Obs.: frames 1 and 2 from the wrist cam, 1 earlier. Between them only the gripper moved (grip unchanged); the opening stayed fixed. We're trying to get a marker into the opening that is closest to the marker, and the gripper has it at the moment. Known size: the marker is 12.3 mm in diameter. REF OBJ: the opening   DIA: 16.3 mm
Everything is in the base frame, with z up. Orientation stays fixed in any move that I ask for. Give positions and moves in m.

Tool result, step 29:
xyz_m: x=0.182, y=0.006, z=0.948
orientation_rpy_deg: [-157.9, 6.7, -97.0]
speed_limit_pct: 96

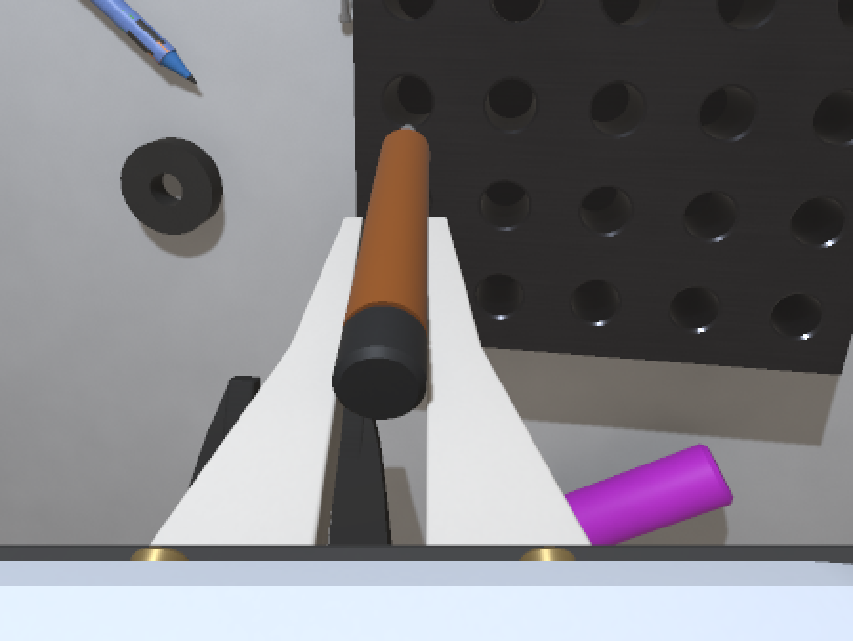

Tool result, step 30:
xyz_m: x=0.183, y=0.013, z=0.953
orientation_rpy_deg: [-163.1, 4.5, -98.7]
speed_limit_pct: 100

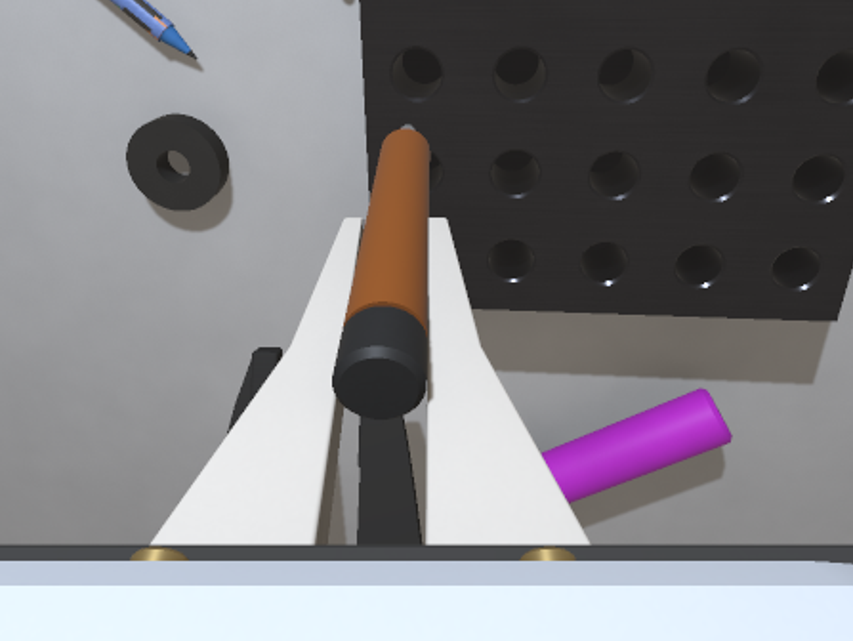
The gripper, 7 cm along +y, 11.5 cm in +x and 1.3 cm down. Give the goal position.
x=0.298, y=0.083, z=0.940
